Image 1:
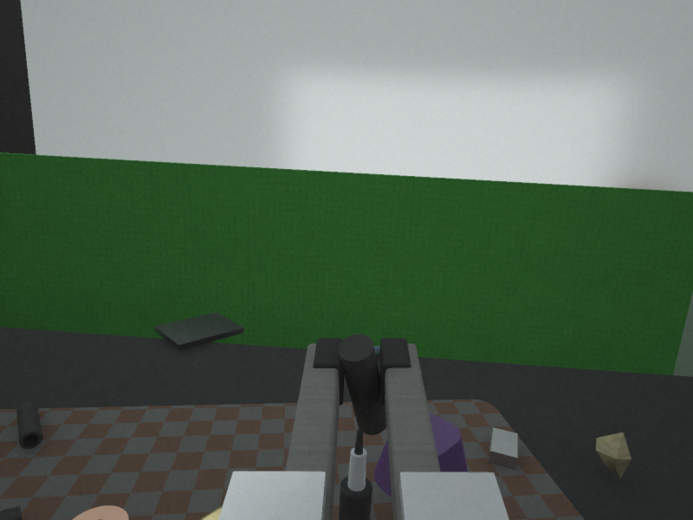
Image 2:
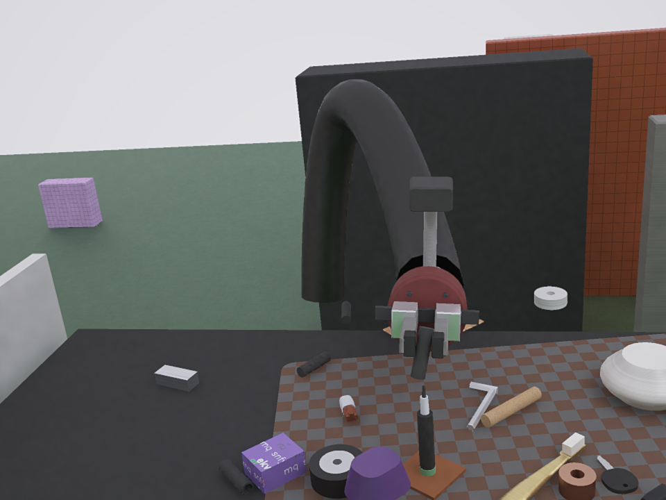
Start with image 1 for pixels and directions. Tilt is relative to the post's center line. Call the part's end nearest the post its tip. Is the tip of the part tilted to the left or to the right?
The tip is tilted to the right.

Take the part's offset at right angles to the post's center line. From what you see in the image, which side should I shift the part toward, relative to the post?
The left

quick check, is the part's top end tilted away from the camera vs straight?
no

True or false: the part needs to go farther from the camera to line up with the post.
True

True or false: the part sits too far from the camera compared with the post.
False
